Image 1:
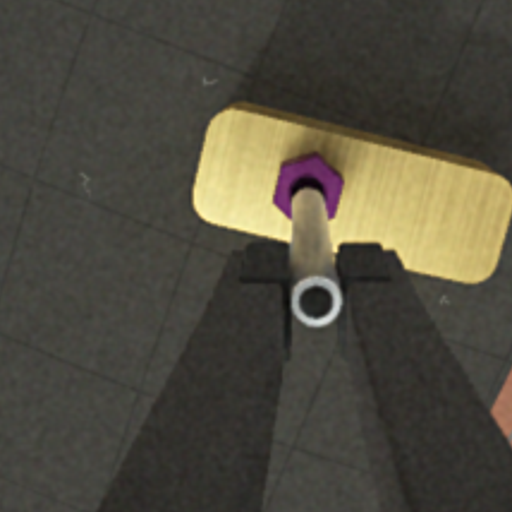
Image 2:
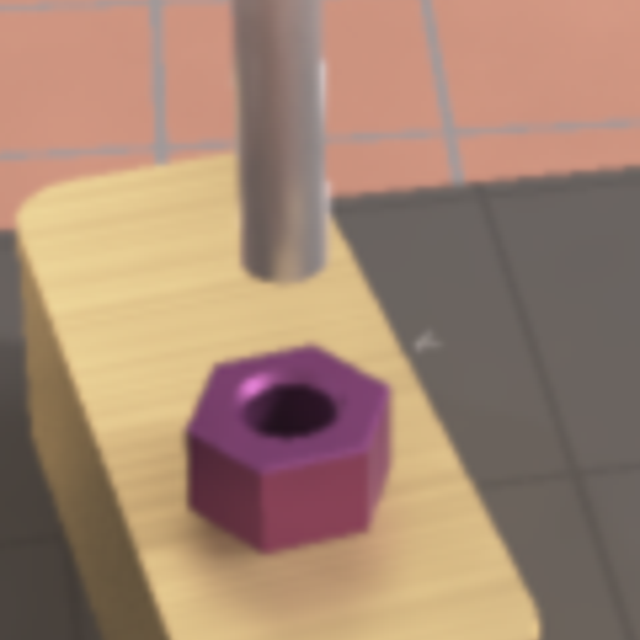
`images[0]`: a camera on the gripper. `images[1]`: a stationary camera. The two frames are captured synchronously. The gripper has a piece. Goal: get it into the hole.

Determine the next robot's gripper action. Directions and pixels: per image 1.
It's lined up and straight, so push it straight in.

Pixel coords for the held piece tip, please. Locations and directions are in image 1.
(308, 204)

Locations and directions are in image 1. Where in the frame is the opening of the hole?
(308, 193)

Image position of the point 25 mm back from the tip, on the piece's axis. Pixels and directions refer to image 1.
(310, 229)

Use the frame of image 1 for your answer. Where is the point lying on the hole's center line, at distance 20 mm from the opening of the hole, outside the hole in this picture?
(308, 209)

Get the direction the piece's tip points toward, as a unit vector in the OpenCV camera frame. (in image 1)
[-0.09, -0.18, 0.98]

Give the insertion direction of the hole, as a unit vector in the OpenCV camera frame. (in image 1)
[-0.07, -0.18, 0.98]

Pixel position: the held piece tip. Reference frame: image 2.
(284, 258)

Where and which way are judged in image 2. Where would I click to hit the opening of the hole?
(289, 403)

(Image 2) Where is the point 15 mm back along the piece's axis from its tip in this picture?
(279, 112)

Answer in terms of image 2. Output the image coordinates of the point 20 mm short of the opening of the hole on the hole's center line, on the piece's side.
(285, 218)

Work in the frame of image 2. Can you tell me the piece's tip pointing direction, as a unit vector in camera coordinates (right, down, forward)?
[-0.04, 0.88, 0.47]

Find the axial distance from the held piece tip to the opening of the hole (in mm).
15.8

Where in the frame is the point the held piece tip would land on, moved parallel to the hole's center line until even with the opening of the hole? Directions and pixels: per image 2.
(287, 404)

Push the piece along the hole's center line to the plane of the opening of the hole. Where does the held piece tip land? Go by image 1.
(308, 192)
